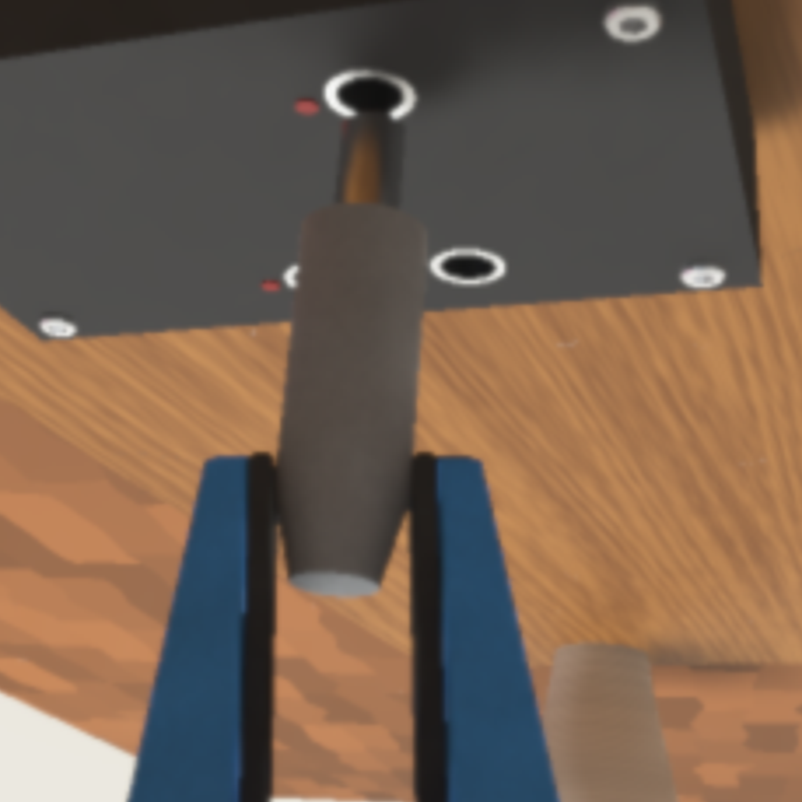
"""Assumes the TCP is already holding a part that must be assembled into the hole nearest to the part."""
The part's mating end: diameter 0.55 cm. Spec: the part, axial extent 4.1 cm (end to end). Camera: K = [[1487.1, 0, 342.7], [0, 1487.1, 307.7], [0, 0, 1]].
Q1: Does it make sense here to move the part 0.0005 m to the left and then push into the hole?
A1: Yes. It's already straight, so go ahead.
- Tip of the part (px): [374, 120]
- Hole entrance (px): [370, 95]
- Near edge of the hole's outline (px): [371, 76]
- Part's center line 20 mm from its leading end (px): [356, 332]
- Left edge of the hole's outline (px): [335, 93]
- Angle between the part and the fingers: 6°
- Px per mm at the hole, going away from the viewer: 6.4
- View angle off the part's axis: 58°
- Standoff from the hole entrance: 0.0025 m
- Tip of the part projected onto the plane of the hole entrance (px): [376, 96]
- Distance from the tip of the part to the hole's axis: 0.0005 m
